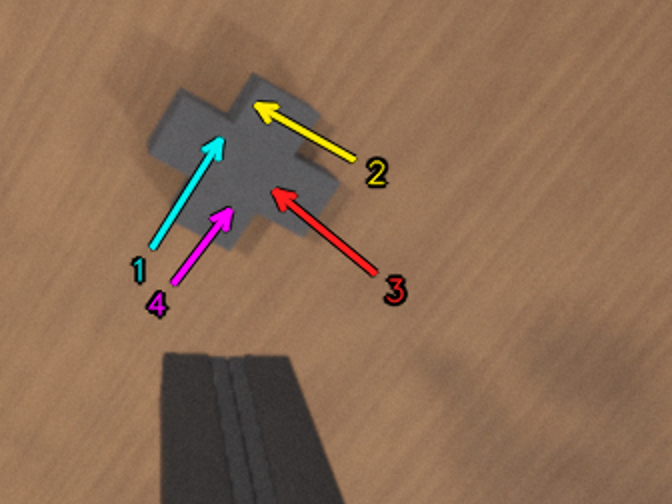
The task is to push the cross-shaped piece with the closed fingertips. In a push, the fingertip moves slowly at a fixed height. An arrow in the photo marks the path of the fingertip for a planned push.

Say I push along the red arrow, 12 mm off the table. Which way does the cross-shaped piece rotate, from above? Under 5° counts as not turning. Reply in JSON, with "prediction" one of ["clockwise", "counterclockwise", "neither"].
{"prediction": "neither"}
